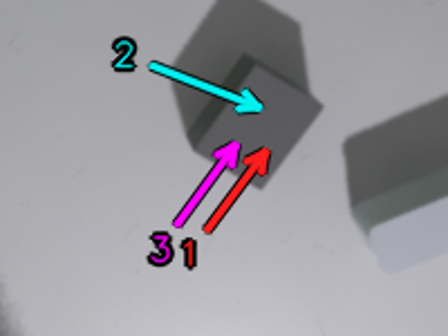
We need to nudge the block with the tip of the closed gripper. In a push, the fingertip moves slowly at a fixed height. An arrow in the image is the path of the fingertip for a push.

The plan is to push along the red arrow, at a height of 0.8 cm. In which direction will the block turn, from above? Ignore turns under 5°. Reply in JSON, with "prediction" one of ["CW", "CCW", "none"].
{"prediction": "CCW"}
